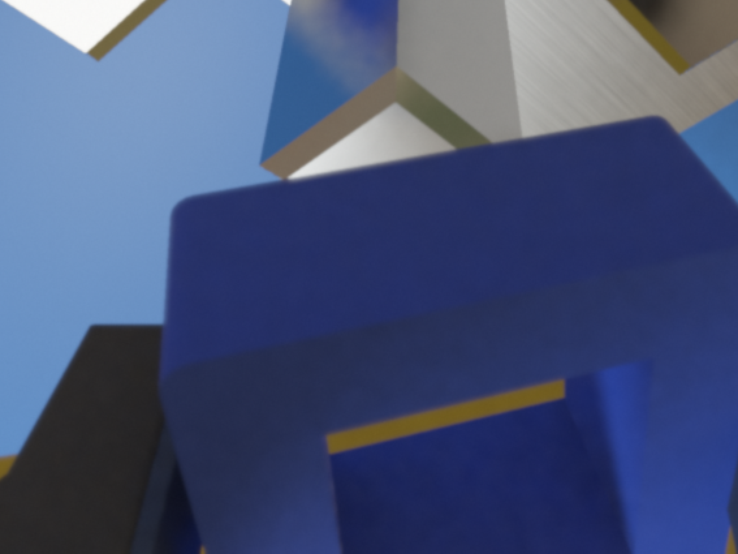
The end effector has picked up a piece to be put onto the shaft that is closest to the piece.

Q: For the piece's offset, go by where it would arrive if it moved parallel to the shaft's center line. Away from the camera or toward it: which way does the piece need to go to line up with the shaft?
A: away

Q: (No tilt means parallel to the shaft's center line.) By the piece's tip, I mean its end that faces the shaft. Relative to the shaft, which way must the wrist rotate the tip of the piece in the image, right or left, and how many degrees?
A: Right, 12 degrees

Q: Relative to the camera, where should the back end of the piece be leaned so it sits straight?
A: Away from the camera

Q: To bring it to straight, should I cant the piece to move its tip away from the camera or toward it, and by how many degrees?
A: Tip toward the camera, 12°

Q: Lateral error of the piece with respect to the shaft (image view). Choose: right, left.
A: Right

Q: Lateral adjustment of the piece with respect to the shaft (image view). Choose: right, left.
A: Left

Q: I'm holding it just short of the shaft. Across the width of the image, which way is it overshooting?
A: To the right.
